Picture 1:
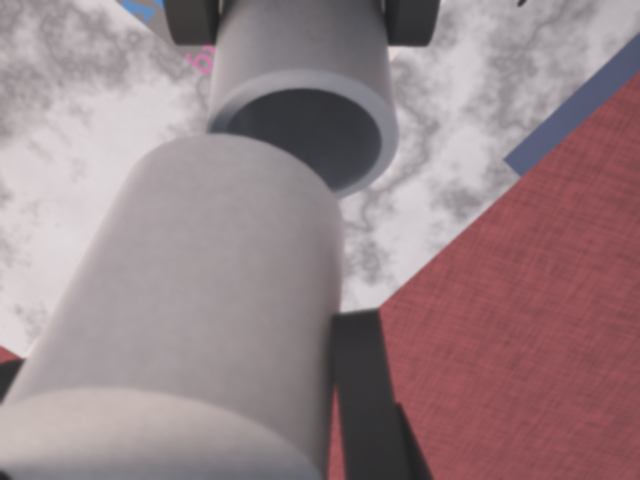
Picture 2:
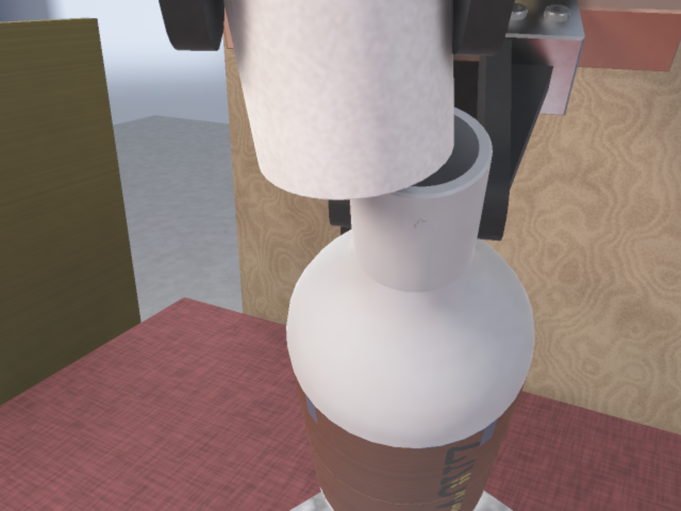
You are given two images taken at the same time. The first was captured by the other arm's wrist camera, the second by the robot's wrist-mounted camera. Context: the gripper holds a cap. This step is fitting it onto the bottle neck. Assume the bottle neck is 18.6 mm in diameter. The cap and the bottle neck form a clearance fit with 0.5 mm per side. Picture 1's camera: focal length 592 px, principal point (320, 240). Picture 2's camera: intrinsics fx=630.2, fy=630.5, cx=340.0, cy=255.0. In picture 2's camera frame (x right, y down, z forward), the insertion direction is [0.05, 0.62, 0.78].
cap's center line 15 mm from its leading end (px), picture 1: (198, 348)
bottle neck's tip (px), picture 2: (419, 144)
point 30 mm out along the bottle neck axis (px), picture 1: (304, 476)
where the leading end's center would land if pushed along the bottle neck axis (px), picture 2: (356, 177)
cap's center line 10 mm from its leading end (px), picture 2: (346, 66)
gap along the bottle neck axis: 4.7 mm

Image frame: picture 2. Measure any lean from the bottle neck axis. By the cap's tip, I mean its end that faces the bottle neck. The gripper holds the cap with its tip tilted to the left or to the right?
The tip is tilted to the right.
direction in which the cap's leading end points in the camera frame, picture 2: [0.11, 0.79, 0.60]

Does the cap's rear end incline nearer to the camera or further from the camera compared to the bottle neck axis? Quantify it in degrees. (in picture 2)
14° further

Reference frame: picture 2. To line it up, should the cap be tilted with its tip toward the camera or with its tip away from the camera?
Tilt it 14° with its tip away from the camera.
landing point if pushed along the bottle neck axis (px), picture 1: (235, 193)
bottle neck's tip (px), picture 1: (302, 148)

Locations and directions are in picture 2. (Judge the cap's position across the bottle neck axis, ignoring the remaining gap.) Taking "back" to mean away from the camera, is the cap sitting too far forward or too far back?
too far forward
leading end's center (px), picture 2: (355, 149)
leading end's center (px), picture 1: (232, 229)

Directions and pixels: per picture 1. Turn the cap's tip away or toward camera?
toward

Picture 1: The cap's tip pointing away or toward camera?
away
